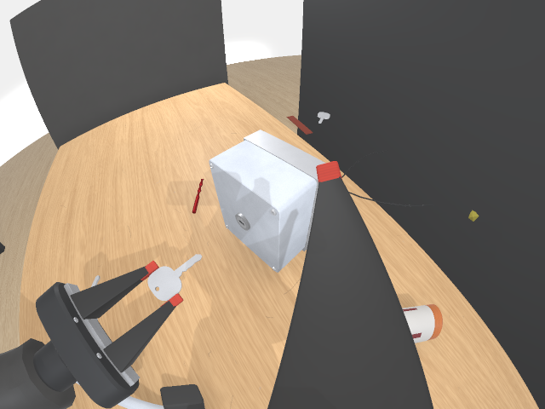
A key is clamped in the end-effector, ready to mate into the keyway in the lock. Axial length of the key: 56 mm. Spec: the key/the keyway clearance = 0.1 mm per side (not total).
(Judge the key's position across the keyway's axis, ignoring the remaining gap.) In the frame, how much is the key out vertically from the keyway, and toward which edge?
2 mm, toward the bottom edge
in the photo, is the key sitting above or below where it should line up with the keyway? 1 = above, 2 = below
2
